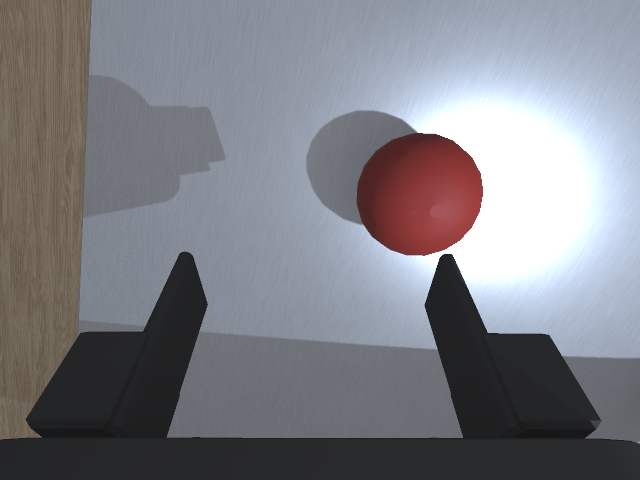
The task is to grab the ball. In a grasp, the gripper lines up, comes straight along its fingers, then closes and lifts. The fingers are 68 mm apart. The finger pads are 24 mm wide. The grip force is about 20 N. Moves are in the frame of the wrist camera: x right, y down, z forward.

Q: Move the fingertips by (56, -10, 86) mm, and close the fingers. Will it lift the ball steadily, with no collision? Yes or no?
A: No

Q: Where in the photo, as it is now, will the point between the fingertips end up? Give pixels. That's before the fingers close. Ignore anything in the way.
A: (419, 243)
